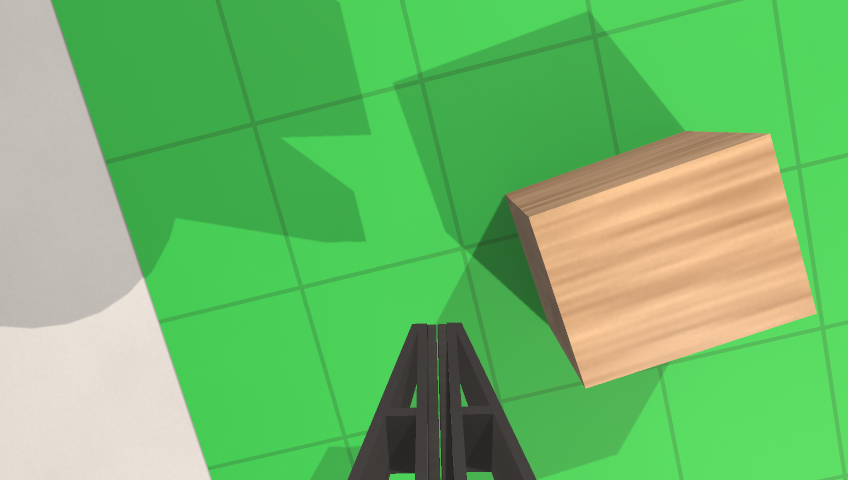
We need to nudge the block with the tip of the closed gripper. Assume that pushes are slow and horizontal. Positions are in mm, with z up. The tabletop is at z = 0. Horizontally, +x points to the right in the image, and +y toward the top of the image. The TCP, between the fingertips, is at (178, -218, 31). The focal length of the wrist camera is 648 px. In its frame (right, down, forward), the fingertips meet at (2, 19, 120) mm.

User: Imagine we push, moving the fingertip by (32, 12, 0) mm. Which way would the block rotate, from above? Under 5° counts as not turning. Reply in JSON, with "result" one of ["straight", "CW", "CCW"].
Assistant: {"result": "straight"}

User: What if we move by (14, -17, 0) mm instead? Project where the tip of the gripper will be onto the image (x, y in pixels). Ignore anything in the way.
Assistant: (509, 428)

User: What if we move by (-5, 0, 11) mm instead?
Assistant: (409, 364)
